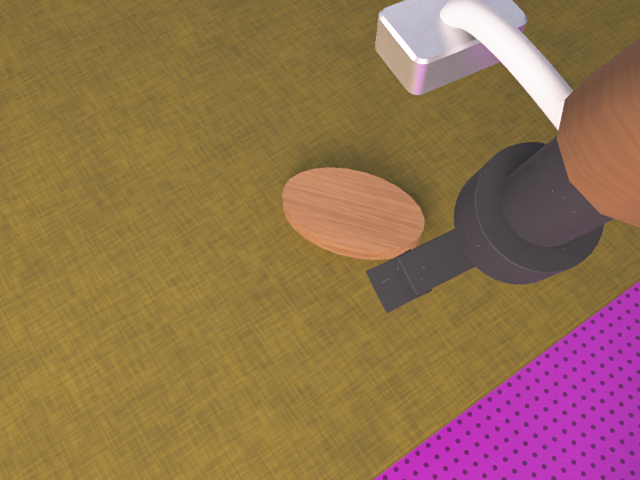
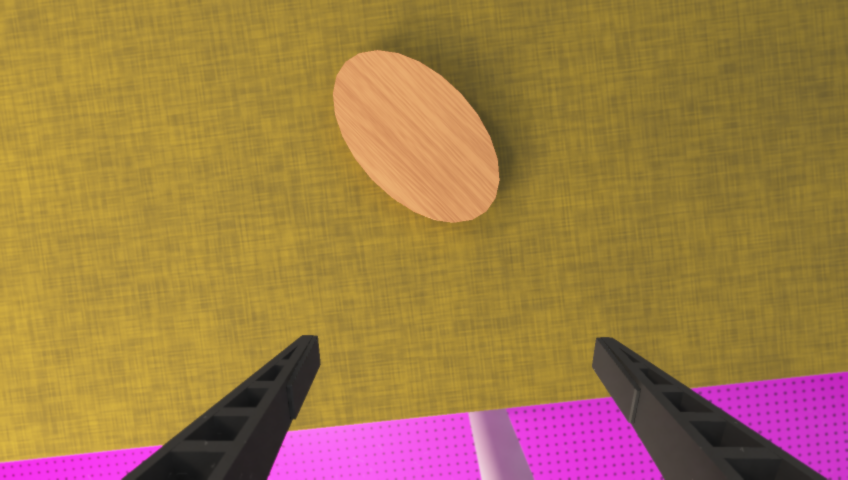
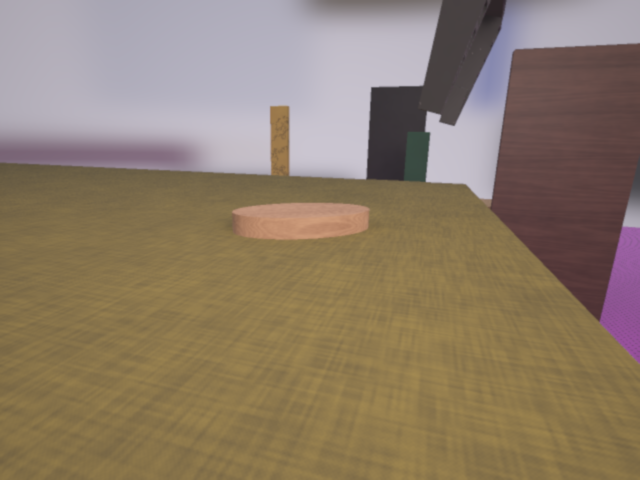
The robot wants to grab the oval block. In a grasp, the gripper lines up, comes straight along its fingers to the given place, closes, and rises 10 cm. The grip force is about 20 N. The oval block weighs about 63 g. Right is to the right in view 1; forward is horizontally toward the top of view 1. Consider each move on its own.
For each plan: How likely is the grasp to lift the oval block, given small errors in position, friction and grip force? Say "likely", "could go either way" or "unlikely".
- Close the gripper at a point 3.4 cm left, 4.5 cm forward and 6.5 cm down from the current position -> unlikely
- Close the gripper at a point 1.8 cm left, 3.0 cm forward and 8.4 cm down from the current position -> unlikely
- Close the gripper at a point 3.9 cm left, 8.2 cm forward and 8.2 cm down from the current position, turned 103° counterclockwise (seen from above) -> unlikely
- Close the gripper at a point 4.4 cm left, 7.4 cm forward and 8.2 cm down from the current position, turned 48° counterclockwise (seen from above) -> likely
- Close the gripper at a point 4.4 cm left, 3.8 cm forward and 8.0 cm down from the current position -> unlikely
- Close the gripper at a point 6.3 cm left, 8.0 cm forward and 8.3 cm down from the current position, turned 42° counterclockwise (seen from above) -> likely
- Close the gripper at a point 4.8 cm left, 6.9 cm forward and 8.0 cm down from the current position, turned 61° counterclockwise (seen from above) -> likely
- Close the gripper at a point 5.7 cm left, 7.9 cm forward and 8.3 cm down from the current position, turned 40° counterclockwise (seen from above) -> likely
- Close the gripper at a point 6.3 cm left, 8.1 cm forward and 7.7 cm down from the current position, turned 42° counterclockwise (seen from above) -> likely
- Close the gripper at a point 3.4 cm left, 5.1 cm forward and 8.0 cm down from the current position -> unlikely
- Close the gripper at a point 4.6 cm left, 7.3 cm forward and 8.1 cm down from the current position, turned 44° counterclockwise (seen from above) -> likely
